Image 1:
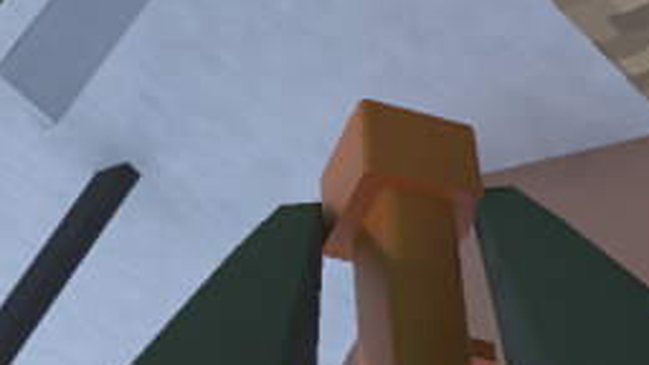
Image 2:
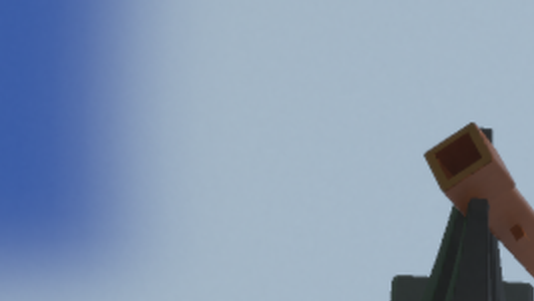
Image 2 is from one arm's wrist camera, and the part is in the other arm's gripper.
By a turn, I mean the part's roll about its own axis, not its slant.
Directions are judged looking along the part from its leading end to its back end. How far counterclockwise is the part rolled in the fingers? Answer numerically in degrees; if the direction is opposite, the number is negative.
+26
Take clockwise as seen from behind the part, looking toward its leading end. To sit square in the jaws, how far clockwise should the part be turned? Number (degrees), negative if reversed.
-26
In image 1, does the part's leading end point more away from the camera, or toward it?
Away
